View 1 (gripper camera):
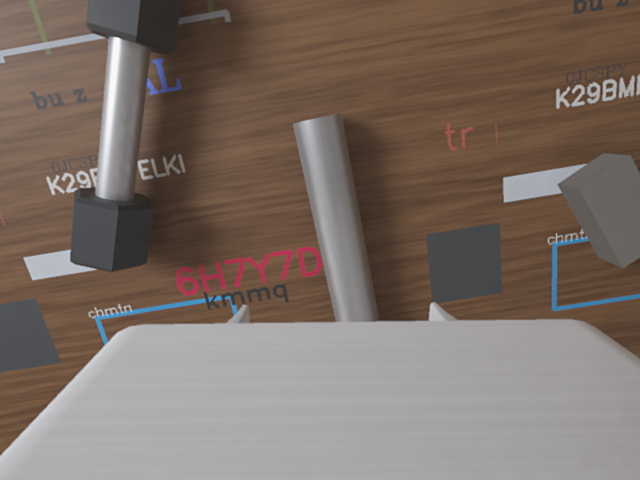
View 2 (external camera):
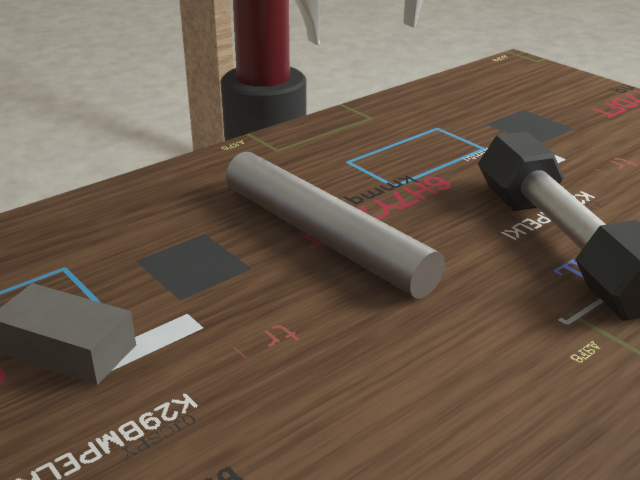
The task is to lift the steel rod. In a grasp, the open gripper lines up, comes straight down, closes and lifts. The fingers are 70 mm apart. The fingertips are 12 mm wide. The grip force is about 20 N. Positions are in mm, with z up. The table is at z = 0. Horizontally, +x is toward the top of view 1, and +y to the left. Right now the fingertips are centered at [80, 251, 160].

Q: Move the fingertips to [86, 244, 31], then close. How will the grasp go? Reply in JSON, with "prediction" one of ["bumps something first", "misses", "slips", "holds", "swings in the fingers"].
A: {"prediction": "slips"}

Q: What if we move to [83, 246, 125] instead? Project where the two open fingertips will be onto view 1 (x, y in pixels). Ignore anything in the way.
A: [270, 277] and [418, 276]

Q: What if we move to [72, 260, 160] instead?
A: [226, 338] and [404, 335]

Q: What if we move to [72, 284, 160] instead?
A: [165, 337] and [343, 334]

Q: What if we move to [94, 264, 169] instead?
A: [205, 294] and [403, 291]
